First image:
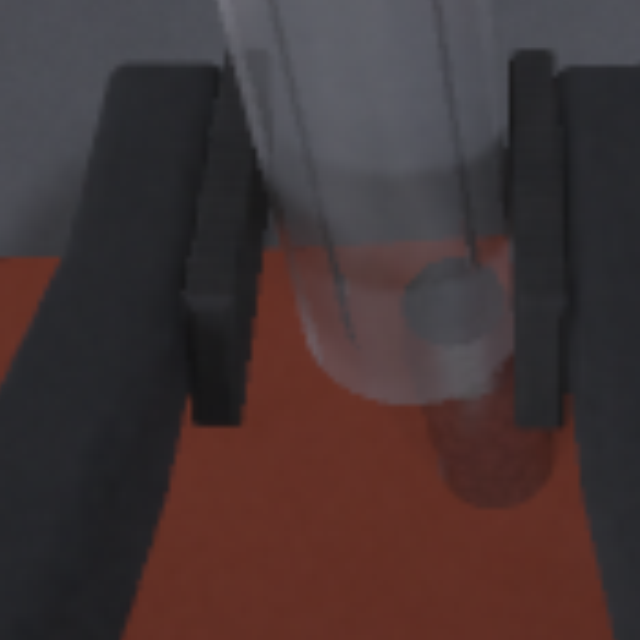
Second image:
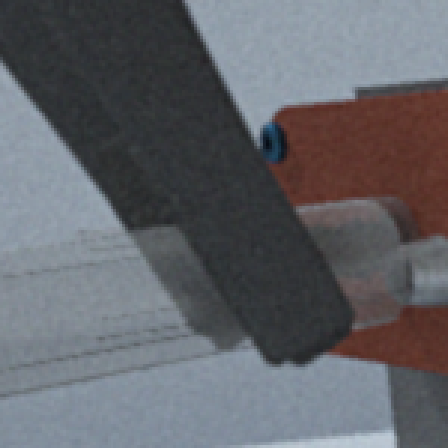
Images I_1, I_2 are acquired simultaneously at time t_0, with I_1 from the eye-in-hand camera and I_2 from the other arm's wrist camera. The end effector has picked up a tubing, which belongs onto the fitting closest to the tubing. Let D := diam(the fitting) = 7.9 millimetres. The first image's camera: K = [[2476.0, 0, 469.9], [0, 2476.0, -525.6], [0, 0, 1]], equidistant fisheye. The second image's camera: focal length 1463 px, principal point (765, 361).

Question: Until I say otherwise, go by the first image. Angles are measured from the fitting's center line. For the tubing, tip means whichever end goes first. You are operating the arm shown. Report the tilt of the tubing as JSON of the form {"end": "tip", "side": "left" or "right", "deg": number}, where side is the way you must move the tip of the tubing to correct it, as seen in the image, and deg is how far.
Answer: {"end": "tip", "side": "right", "deg": 3}
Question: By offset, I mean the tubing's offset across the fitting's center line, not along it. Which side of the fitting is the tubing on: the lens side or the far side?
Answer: the lens side
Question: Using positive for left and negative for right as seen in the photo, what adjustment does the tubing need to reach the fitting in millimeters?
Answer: -2.4 mm
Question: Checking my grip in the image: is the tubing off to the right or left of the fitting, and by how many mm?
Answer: Left, 2.4 mm
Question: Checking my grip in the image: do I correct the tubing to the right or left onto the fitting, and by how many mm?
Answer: Right, 2.4 mm
